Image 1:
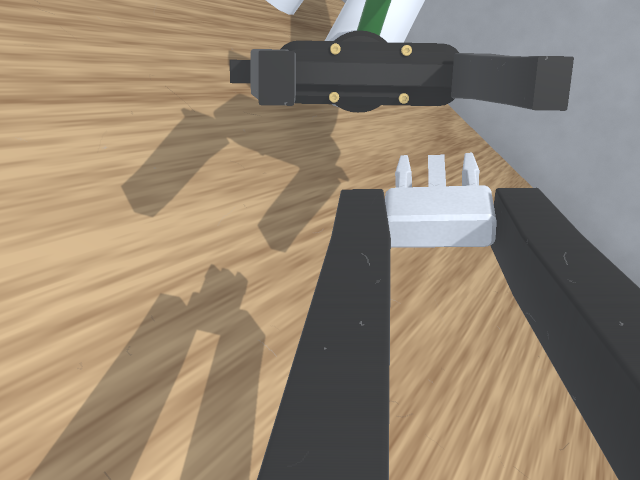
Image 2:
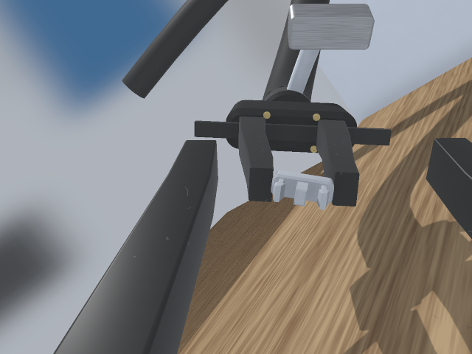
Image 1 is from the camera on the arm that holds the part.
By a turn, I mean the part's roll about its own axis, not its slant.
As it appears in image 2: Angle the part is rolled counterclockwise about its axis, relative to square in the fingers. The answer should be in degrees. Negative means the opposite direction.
-5.2
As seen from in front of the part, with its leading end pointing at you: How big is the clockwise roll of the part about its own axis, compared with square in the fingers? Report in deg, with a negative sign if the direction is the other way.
5.2
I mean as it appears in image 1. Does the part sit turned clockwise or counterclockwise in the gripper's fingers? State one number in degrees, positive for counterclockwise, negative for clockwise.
5.2
